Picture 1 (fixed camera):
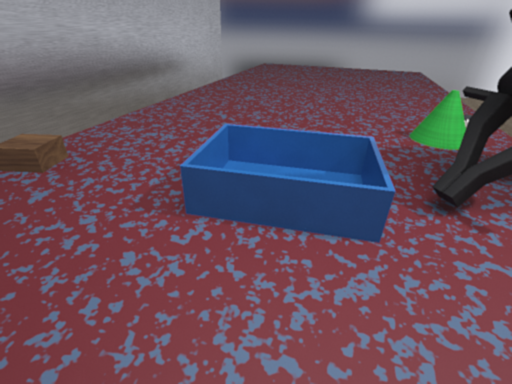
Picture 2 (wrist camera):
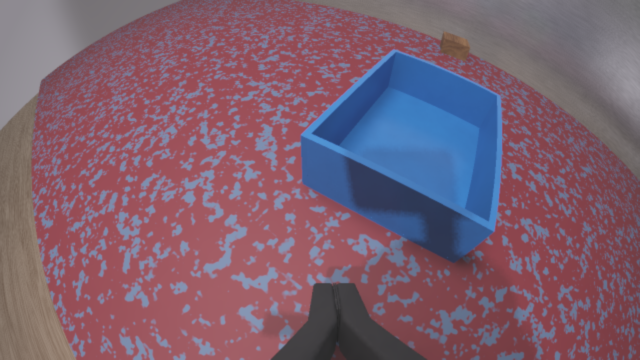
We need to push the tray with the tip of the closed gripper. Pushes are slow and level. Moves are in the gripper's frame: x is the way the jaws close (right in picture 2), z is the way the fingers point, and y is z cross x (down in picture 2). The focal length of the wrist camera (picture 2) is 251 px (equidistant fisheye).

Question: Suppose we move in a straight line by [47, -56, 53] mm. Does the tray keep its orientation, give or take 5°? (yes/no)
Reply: yes

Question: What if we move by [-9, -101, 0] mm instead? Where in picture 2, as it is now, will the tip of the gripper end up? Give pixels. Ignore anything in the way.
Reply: [319, 67]
